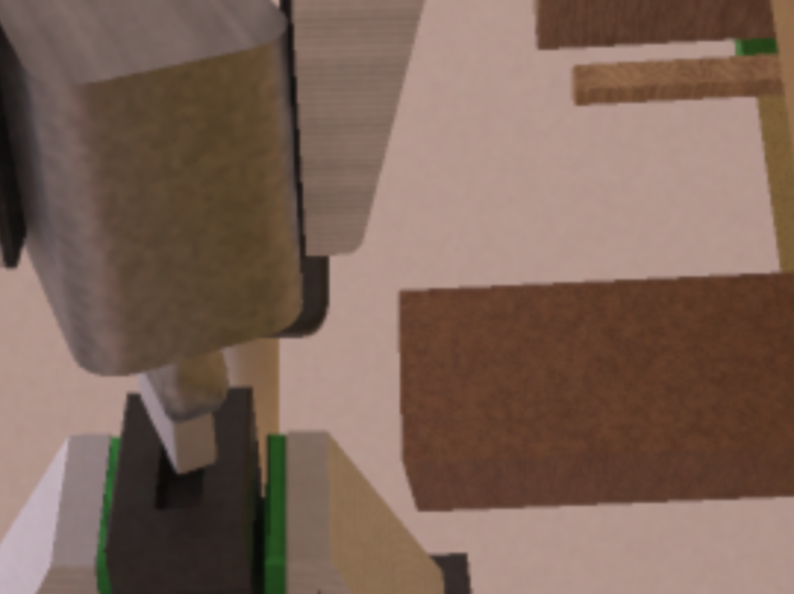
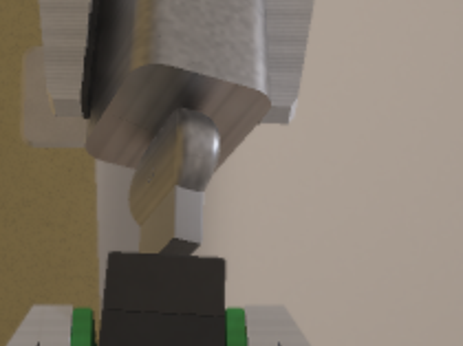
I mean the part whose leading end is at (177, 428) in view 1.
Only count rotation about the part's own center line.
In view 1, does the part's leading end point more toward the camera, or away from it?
away
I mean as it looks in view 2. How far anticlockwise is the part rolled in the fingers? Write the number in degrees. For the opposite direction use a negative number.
-22.0
